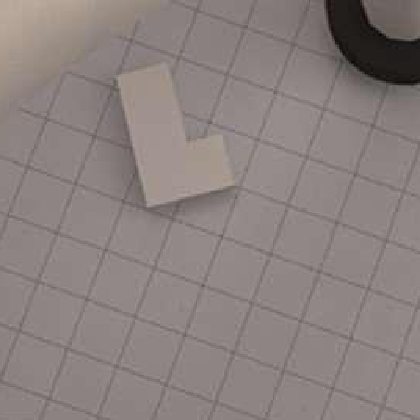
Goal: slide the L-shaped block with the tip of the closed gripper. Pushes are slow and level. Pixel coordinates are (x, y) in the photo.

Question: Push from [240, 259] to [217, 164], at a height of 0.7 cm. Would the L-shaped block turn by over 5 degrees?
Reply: Yes
